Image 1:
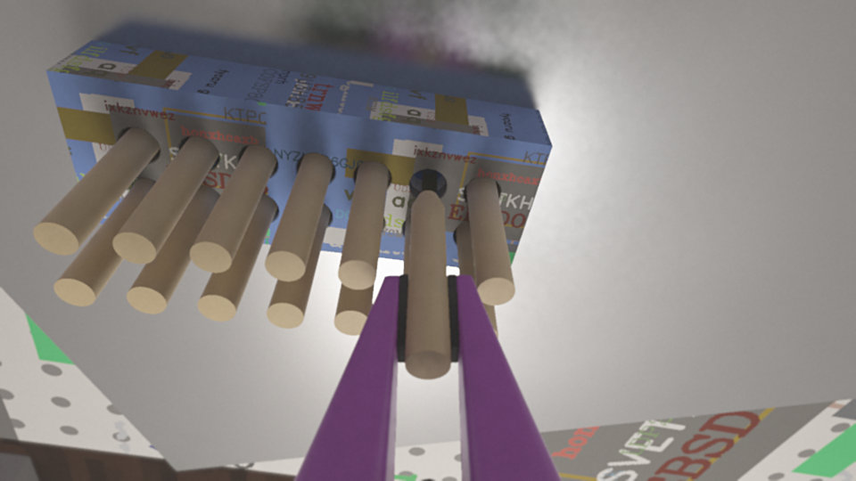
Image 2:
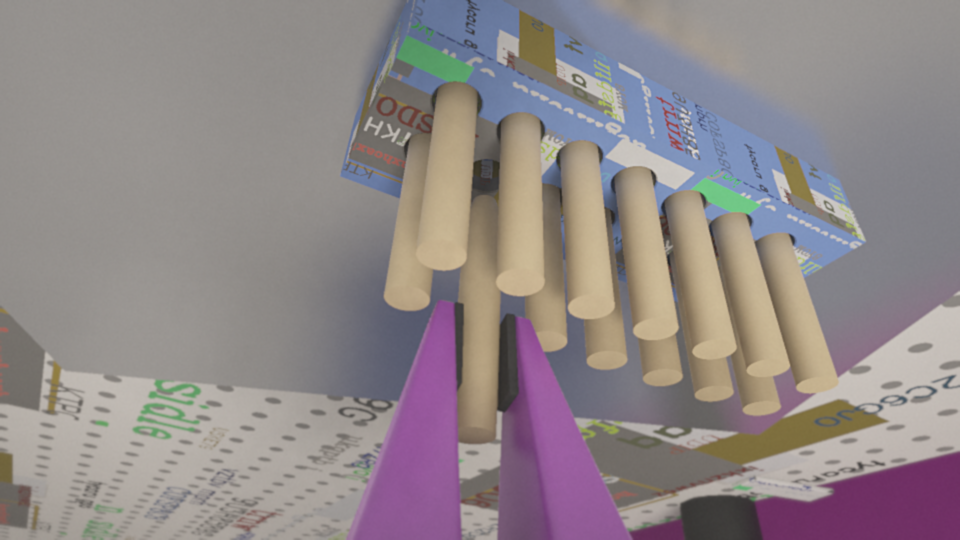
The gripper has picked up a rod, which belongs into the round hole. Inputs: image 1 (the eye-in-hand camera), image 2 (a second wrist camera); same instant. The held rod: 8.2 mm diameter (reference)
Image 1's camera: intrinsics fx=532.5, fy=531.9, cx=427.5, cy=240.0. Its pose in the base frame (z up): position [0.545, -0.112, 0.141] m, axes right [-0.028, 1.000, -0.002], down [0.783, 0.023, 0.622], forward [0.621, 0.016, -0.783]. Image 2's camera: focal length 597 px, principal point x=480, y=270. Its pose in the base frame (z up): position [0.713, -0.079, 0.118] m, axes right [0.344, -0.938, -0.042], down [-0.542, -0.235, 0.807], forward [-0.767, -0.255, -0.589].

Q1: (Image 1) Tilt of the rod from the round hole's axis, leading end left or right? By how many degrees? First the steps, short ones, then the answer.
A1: Leading end at x=428, y=199
50 mm back along its center line: x=428, y=354
If it were straight, that would be at x=427, y=354
The difference has a component of 0.6 px right
At about 5.55 px/mm, that's 0.6 / 5.55 = 0.1 mm
Its tail end leans asin(0.1 / 50) = 0° that way
=> 0 deg

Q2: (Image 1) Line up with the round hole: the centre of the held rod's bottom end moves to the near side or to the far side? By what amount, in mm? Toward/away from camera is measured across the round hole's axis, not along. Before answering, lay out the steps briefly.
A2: Image 1: leading end at x=428, y=199, round hole at x=427, y=185
Image 2: leading end at x=484, y=203, round hole at x=486, y=176
Let g be the gap along the axis, d the offset away from image 1's camera, and s the offset to the right in image 1
s ≈ 0.0 mm
In image 1 it looks 3.3 mm out along the axis: 0.54 g + 0.84 d = 3.3
In image 2 it looks 5.7 mm out along the axis: 0.71 g - 0.68 d - 0.21 s = 5.7
Solving: g = 7.3 mm, d = -0.8 mm
=> far side, 0.8 mm

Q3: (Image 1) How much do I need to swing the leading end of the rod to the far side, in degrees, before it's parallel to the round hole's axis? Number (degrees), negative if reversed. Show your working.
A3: If it were straight, the rod would be seen about 34° from end-on
It's seen about 34° from end-on
Its tail end leans 34 - 34 = 0°
=> 0
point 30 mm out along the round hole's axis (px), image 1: x=427, y=259
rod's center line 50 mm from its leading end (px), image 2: x=472, y=421
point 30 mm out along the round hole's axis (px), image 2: x=481, y=286
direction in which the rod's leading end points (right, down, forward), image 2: [0.04, -0.81, 0.59]
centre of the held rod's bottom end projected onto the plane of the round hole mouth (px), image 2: x=485, y=178
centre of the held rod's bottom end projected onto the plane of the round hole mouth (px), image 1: x=428, y=183

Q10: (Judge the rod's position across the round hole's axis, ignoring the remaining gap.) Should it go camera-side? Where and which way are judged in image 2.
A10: Yes.
